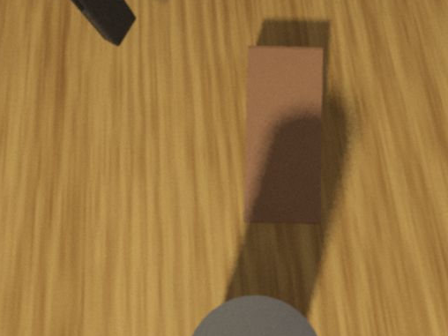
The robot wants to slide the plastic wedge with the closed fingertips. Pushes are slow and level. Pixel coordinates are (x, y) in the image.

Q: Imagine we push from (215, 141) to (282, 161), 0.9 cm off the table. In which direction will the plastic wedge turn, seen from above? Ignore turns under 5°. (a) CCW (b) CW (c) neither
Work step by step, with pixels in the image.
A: In the image, it goes mostly right.
The center of mass is at (282, 116).
The push's line passes below the center of mass.
Pushing right, below the center of mass, turns it counterclockwise.
Answer: a
